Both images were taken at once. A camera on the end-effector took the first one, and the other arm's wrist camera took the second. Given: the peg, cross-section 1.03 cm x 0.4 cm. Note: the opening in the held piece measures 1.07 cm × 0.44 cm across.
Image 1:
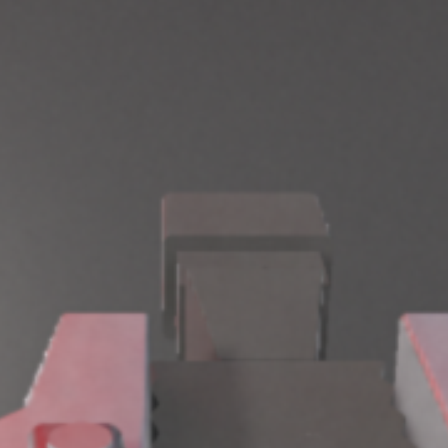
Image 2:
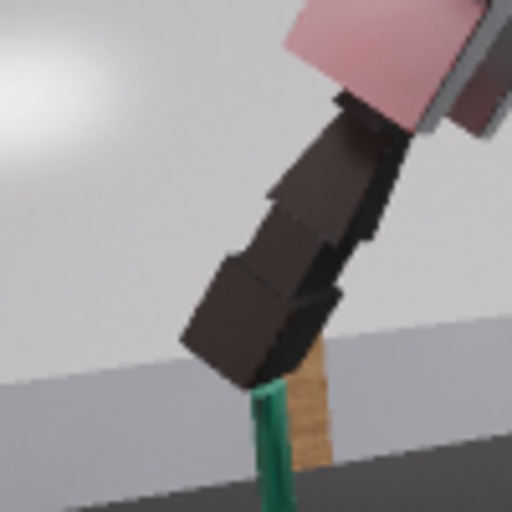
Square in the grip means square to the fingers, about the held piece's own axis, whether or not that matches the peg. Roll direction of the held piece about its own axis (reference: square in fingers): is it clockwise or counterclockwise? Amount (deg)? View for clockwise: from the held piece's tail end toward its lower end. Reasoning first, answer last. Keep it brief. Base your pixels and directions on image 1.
Across its lower end, its midline runs from (161, 241) to (315, 241)
Square in the fingers, that would run from (161, 241) to (315, 241)
So it's rolled about 0°
Answer: 0 degrees
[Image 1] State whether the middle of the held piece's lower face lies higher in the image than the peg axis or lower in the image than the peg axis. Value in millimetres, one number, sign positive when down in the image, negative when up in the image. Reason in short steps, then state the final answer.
Lower end at (238, 241), peg at (246, 277)
Gap along the axis ≈ 4.9 mm
Pushed straight on, it lands at (238, 250)
Its miss has a component of 27.7 px up in the image
Scale that way ≈ 7.42 px/mm
Offset = 27.7 / 7.42 = 3.7 mm
Answer: -3.7
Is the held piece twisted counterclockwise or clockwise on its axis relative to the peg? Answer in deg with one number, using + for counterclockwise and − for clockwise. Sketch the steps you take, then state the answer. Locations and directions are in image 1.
Across its lower end, its midline runs from (161, 241) to (315, 241)
Matched to the peg, that would run from (163, 257) to (313, 225)
So it's rolled about 13° clockwise
Answer: -13
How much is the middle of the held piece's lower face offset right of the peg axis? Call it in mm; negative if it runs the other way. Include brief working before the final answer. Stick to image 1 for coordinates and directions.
Lower end at (238, 241), peg at (246, 277)
Gap along the axis ≈ 4.9 mm
Pushed straight on, it lands at (238, 250)
Its miss has a component of 8.2 px left
Scale that way ≈ 7.61 px/mm
Offset = 8.2 / 7.61 = 1.1 mm
Answer: -1.1
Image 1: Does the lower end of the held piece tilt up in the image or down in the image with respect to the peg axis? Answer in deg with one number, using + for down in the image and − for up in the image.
-35
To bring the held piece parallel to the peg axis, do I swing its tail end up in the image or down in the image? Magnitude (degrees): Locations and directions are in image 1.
35 degrees up
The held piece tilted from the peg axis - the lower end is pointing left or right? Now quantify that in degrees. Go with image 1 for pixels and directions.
3 degrees left
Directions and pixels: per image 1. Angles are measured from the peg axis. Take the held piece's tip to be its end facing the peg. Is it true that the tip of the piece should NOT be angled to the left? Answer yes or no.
yes
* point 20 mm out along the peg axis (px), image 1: (249, 242)
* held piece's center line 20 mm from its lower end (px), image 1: (249, 306)
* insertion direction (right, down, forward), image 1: [0.06, 0.23, 0.97]
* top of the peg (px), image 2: (267, 387)
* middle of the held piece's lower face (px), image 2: (239, 356)
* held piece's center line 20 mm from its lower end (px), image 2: (304, 246)
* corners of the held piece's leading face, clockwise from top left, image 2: (175, 341), (234, 322), (299, 370), (245, 395)
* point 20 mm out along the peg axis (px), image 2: (257, 256)
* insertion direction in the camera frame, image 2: [0.03, 0.96, 0.27]
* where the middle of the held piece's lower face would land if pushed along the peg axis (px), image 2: (242, 388)
